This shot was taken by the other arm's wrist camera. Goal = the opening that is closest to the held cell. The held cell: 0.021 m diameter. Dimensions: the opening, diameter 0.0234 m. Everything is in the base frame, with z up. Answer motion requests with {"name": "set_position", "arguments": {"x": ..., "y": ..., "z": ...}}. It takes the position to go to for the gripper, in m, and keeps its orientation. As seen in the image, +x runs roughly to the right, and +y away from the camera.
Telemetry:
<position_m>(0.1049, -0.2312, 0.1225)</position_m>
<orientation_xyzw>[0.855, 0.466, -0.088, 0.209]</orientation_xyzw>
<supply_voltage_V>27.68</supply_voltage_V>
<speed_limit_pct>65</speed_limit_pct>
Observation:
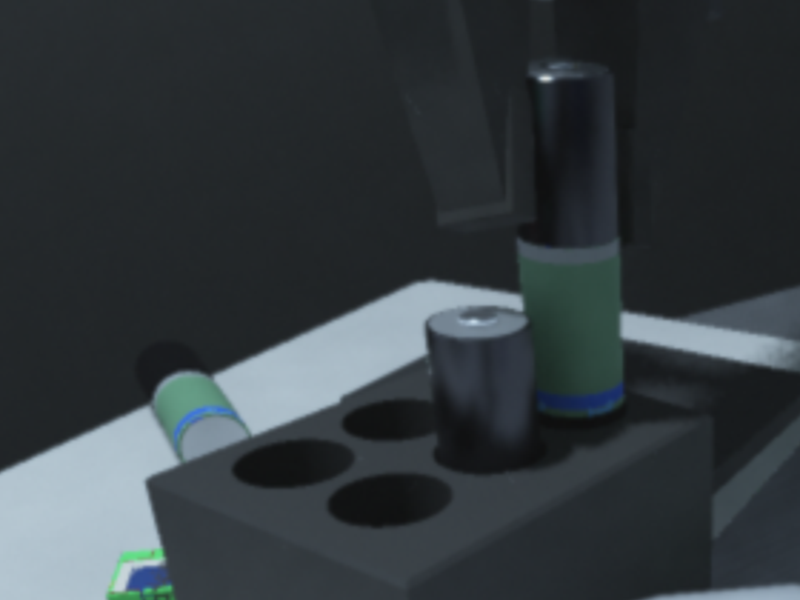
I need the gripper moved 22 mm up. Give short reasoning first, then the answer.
Now at (0.1049, -0.2312, 0.1225)
Move by (0.0000, 0.0000, 0.0220)
x: 0.1049 + 0.0000 = 0.1049
y: -0.2312 + 0.0000 = -0.2312
z: 0.1225 + 0.0220 = 0.1445
Answer: {"name": "set_position", "arguments": {"x": 0.1049, "y": -0.2312, "z": 0.1445}}
